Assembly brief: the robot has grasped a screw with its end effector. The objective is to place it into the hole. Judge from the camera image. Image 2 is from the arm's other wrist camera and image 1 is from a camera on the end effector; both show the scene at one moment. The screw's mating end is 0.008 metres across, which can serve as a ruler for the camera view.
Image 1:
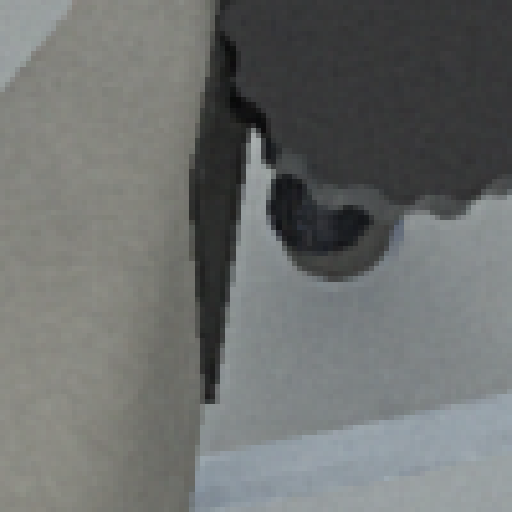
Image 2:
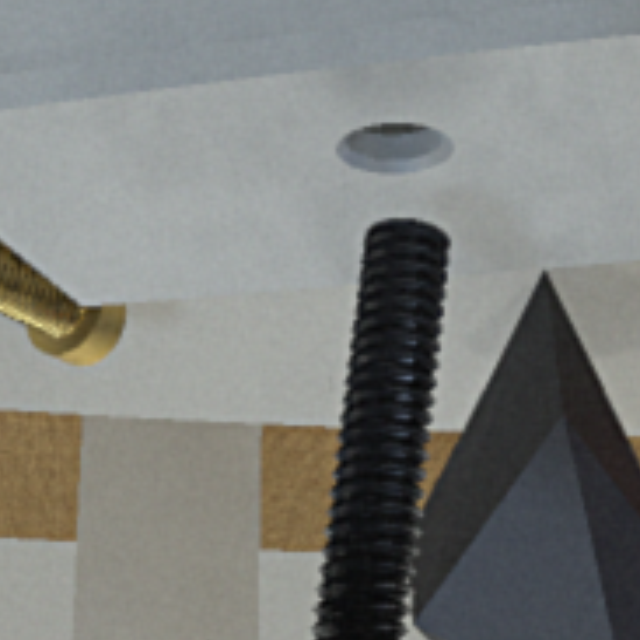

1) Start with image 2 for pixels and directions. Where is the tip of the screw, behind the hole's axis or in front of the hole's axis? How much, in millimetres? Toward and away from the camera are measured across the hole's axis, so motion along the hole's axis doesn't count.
0.9 mm in front

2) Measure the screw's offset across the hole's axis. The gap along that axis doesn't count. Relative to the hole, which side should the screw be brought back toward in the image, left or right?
Left

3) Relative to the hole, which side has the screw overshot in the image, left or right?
Right

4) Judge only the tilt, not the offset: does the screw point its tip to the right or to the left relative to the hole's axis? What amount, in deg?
7° right

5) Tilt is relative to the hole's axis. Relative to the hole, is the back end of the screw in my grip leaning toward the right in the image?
No

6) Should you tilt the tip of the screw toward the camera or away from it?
toward
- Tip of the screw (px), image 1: (318, 206)
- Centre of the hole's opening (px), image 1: (335, 224)
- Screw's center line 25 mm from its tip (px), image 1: (354, 138)
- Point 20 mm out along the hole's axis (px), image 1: (326, 153)
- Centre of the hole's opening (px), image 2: (394, 149)
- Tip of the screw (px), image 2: (408, 236)
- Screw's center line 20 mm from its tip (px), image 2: (382, 451)
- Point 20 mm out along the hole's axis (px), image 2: (399, 359)
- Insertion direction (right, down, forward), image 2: [0.01, -0.93, 0.37]
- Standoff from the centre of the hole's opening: 8.9 mm
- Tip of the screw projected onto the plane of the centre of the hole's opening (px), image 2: (405, 145)
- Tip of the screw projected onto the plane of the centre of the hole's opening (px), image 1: (323, 235)
